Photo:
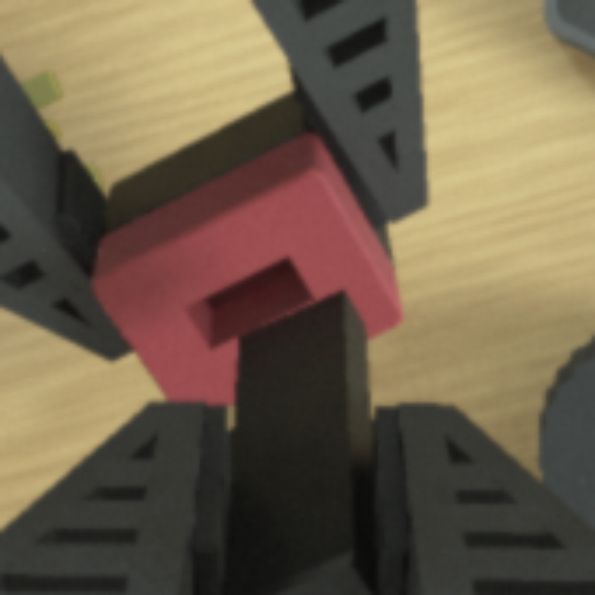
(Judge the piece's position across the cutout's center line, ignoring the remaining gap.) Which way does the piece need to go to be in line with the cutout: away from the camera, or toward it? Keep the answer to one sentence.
It needs to go away from the camera.
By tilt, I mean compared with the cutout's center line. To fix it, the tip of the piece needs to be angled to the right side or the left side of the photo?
It needs to be angled to the left side.
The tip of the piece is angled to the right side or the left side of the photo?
It is angled to the right side.
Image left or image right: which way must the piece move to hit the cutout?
Image left
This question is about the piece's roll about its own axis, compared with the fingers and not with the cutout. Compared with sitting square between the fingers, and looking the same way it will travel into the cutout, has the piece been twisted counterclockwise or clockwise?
counterclockwise
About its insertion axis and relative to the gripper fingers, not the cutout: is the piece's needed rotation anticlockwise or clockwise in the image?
clockwise
